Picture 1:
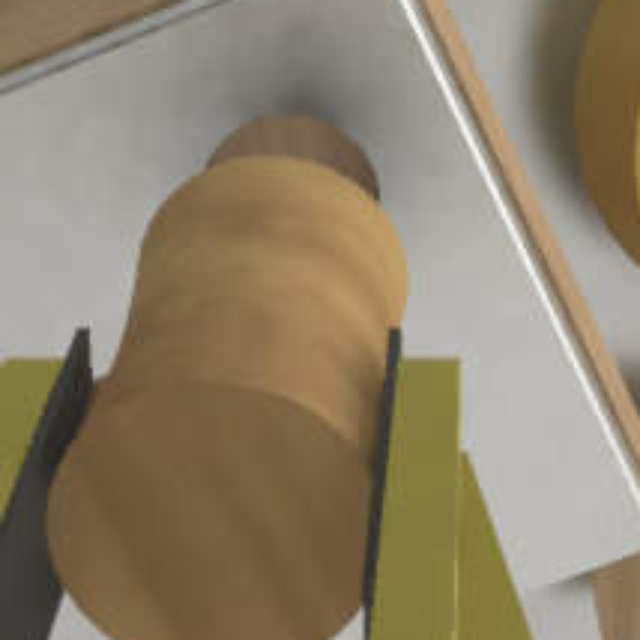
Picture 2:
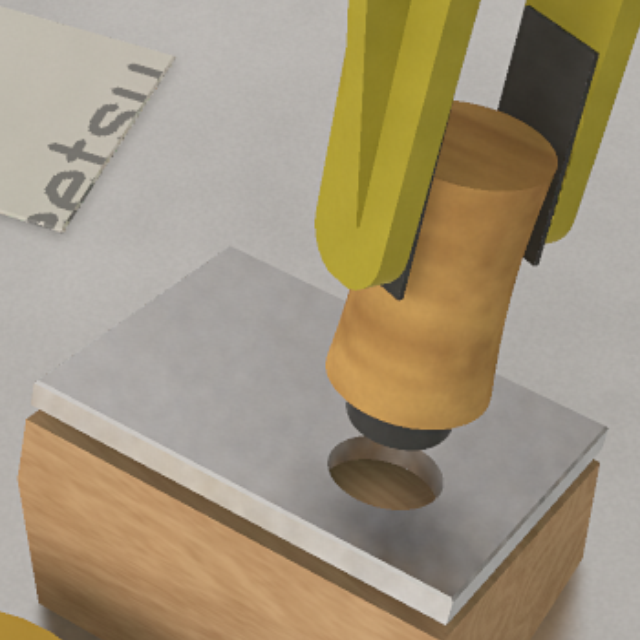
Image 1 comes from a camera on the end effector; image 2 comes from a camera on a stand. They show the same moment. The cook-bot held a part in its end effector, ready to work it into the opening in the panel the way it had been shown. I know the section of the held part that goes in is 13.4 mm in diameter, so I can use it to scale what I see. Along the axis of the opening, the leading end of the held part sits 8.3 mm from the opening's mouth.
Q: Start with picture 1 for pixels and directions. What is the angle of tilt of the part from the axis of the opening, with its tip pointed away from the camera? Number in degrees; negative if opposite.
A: -0.1
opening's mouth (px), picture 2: (385, 472)
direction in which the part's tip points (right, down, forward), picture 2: [-0.19, 0.83, 0.52]
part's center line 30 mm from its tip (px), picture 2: (451, 211)
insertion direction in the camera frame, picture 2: [-0.18, 0.83, 0.53]
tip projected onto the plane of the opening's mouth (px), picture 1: (290, 199)
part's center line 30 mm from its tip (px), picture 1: (234, 451)
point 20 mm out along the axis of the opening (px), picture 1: (264, 313)
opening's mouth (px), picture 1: (290, 197)
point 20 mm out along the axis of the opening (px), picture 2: (419, 341)
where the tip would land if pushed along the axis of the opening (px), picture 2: (384, 471)
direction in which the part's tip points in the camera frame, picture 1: [0.00, -0.30, 0.95]
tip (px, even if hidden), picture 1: (281, 244)
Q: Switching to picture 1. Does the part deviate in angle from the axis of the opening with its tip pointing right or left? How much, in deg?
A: right, 0.1 deg
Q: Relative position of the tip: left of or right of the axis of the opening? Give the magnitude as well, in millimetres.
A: right, 0.1 mm
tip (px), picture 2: (398, 418)
